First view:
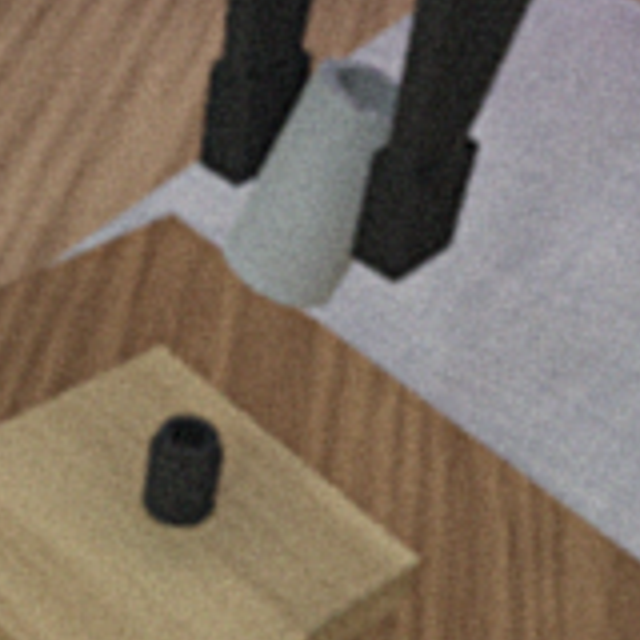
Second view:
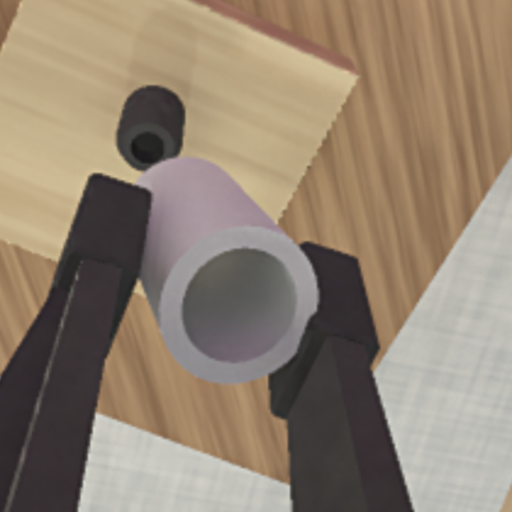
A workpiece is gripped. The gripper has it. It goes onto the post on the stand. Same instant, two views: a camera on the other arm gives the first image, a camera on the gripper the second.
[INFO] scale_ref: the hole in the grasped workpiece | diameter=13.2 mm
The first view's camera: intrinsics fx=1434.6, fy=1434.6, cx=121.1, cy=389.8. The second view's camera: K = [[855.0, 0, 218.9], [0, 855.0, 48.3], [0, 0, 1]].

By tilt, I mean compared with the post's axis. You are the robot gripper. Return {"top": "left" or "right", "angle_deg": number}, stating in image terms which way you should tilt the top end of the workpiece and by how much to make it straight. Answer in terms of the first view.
{"top": "left", "angle_deg": 16}
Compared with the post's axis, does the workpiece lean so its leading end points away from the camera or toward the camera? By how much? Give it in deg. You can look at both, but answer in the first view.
Toward, 7°
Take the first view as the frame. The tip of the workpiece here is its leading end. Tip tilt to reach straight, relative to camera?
7° away from the camera.
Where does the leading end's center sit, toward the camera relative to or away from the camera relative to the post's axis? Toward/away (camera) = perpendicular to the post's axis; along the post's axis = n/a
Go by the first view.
Away
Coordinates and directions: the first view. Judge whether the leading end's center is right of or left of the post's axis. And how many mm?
Right, 8.7 mm
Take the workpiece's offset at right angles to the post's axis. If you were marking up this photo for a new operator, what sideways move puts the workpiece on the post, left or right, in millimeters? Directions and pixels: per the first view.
Left, 8.7 mm
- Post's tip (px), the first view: [189, 434]
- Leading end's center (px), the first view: [277, 270]
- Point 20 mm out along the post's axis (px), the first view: [205, 341]
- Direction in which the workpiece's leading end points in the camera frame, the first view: [-0.38, 0.73, 0.57]
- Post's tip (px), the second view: [147, 148]
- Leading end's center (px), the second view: [182, 217]
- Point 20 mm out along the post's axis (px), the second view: [138, 200]
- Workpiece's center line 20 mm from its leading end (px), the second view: [216, 268]
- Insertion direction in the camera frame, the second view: [0.00, -0.31, 0.95]
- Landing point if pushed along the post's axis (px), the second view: [189, 124]
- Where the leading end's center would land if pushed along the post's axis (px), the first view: [243, 433]
